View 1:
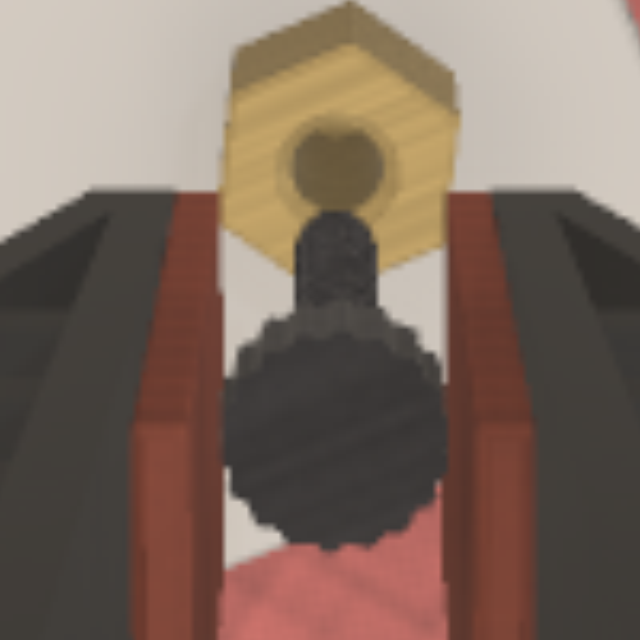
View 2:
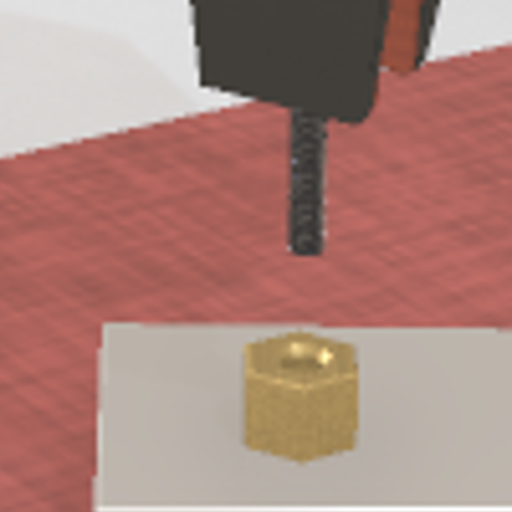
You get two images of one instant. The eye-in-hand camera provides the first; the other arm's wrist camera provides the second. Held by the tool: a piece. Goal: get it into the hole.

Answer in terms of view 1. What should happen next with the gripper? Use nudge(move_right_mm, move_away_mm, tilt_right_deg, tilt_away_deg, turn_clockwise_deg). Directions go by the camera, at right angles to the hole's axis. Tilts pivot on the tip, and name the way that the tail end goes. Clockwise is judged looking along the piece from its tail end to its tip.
nudge(0.1, 0.3, 0, 0, 0)
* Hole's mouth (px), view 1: (337, 173)
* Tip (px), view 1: (335, 247)
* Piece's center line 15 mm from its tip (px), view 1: (335, 357)
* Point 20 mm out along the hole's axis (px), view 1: (337, 303)
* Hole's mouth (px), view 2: (301, 357)
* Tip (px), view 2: (306, 249)
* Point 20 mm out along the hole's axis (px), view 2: (303, 188)
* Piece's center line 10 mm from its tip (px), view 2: (307, 162)
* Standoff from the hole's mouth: 12.9 mm
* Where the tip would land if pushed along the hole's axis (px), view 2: (304, 357)
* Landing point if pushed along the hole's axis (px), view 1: (335, 167)
